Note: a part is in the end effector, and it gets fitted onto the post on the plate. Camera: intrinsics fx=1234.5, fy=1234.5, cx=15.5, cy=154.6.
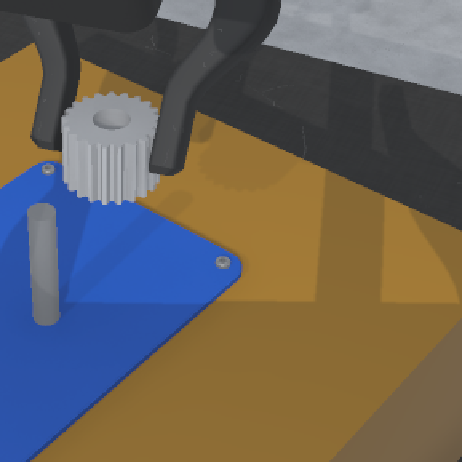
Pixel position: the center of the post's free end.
[41, 211]

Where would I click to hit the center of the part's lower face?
[111, 175]

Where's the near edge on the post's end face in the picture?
[41, 220]

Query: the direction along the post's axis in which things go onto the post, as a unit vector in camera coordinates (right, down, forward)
[0.05, 0.80, 0.60]

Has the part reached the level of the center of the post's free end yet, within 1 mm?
yes

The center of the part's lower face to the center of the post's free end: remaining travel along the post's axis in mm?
0.4 mm

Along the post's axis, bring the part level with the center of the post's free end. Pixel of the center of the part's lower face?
[111, 176]

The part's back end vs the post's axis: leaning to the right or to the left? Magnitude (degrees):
0°

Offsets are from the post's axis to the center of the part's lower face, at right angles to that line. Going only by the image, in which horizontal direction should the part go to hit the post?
Leftward

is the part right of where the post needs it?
yes

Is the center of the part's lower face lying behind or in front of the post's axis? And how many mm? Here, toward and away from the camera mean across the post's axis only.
behind, 13.2 mm
